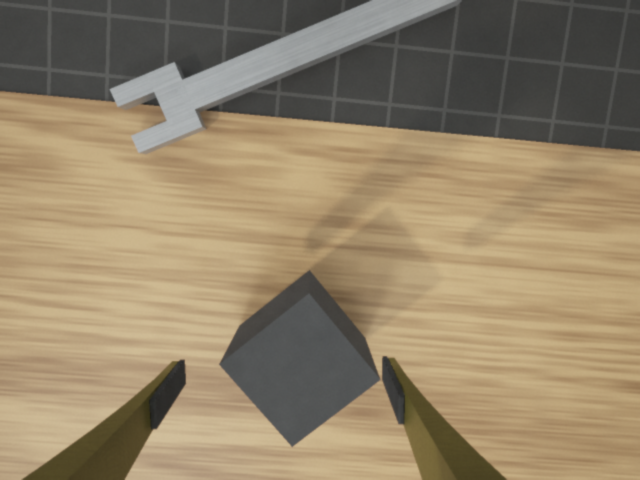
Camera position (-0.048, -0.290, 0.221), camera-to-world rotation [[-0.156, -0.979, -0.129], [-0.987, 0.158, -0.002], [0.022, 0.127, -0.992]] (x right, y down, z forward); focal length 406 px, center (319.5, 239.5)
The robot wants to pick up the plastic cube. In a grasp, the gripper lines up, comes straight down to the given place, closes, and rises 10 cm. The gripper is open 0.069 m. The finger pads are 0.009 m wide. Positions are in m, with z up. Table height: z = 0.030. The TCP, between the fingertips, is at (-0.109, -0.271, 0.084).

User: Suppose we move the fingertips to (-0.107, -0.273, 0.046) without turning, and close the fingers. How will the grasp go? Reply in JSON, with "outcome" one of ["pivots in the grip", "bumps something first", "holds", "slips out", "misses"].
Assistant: {"outcome": "slips out"}

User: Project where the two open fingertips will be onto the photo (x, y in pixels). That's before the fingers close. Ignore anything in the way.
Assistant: (215, 327) and (370, 324)
